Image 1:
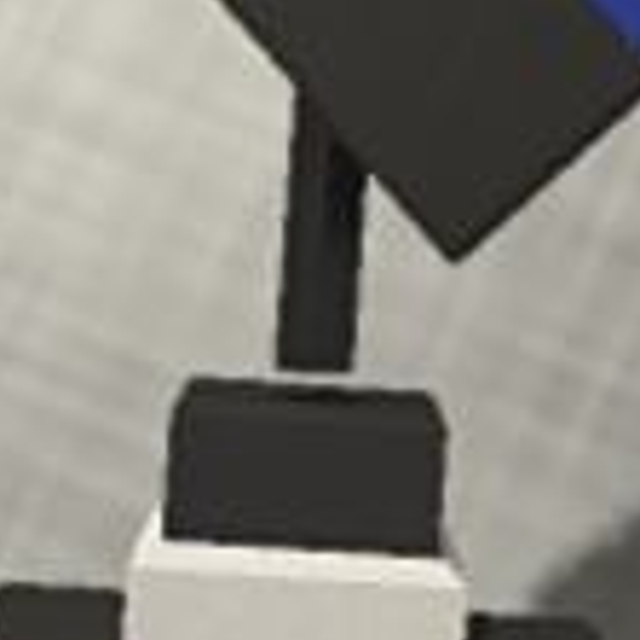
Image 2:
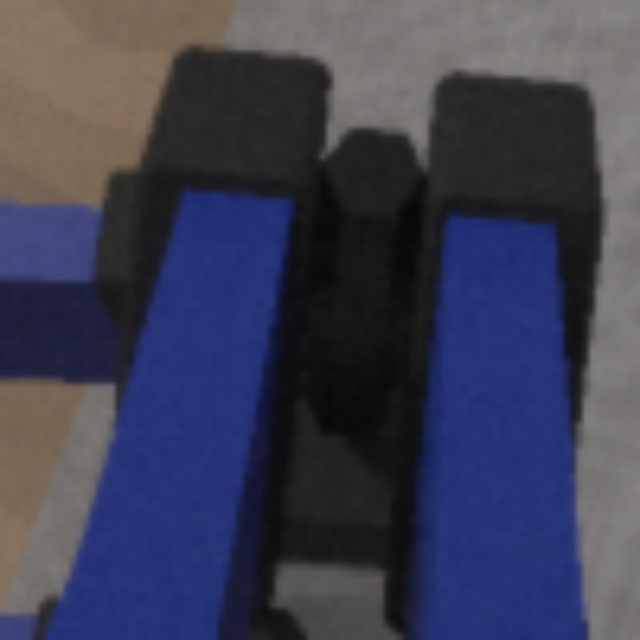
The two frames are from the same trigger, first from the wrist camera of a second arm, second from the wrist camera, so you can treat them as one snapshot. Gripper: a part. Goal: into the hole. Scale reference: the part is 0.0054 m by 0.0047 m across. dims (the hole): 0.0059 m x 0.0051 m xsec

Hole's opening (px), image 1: (311, 397)
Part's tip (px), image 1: (313, 371)
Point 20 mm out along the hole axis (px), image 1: (337, 48)
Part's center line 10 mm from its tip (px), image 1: (326, 197)
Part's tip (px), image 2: (351, 382)
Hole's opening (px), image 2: (350, 390)
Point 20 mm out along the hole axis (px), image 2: (363, 266)
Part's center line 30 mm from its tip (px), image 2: (372, 181)
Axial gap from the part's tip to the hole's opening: 0.0015 m
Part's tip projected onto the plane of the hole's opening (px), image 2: (350, 390)
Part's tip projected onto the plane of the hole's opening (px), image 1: (311, 397)
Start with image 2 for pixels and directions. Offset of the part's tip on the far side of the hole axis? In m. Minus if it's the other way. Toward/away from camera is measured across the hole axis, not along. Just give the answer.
0.0000
